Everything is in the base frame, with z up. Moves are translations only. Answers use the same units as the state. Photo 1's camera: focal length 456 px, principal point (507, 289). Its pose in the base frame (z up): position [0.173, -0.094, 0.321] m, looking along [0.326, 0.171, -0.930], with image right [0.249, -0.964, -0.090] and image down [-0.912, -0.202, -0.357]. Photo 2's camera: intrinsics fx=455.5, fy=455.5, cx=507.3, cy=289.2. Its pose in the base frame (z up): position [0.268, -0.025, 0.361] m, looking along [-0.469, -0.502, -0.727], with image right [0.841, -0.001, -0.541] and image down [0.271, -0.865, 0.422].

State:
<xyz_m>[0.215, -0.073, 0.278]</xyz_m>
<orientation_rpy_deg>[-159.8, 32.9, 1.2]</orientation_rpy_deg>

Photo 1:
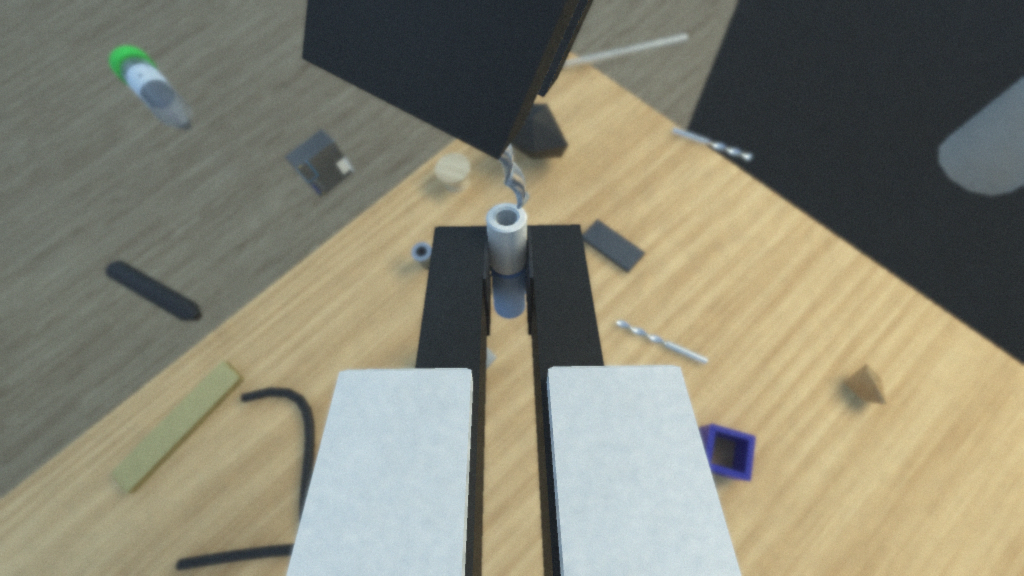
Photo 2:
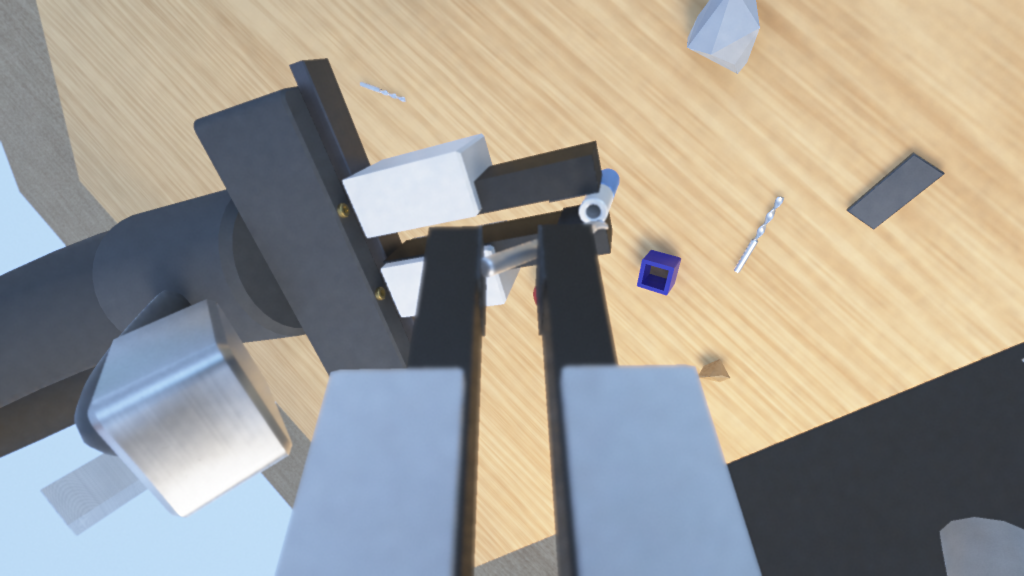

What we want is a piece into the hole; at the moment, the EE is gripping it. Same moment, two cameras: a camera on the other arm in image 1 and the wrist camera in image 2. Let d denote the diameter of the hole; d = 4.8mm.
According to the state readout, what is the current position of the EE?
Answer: [0.215, -0.073, 0.278]
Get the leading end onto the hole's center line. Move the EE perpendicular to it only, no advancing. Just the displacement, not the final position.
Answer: [-0.003, 0.003, 0.001]
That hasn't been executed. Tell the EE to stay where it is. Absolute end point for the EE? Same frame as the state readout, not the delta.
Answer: [0.215, -0.073, 0.278]
